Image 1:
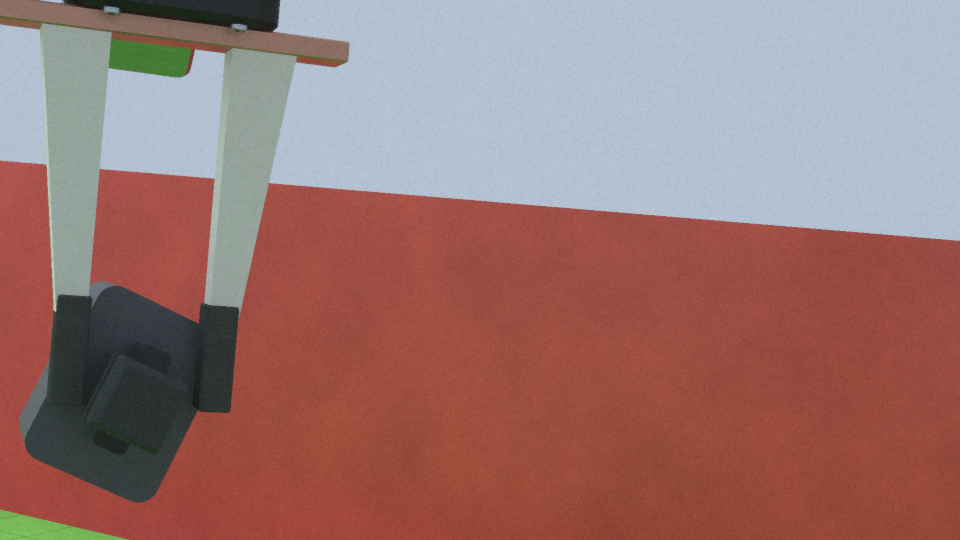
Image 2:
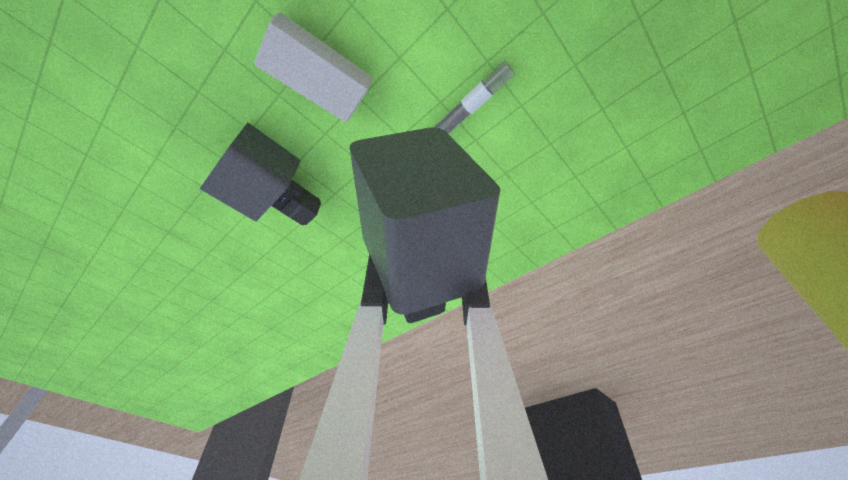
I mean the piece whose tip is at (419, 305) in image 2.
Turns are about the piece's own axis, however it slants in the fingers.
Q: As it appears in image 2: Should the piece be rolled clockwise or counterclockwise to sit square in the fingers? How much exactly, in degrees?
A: 22 degrees clockwise
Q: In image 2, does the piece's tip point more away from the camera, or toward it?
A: away
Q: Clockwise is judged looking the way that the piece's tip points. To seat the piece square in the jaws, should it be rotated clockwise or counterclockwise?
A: clockwise
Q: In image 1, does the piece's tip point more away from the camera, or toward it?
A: toward
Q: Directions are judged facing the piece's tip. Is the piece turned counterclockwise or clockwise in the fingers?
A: clockwise
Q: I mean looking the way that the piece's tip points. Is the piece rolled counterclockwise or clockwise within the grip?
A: counterclockwise
